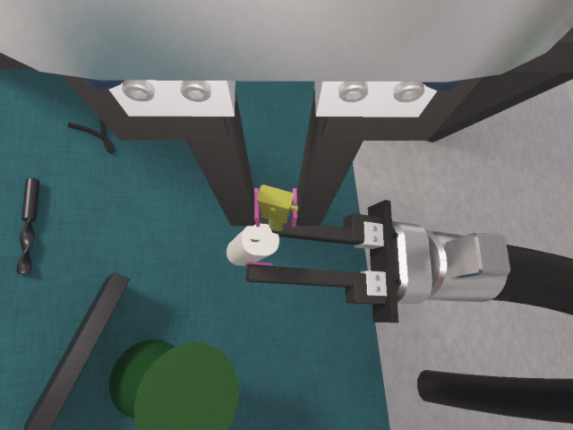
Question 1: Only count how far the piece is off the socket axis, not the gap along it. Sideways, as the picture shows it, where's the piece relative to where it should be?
Too far right
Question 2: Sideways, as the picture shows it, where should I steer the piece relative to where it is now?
Further left
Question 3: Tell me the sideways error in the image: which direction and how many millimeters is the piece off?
Right, 3 mm
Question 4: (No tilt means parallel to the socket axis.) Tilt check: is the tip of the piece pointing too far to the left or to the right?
right
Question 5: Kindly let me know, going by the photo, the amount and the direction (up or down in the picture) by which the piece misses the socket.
Down, 1 mm
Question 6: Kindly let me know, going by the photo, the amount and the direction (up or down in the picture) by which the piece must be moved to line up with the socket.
Up, 1 mm
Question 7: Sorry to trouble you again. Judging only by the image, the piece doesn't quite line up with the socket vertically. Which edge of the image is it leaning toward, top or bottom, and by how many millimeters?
Bottom, 1 mm
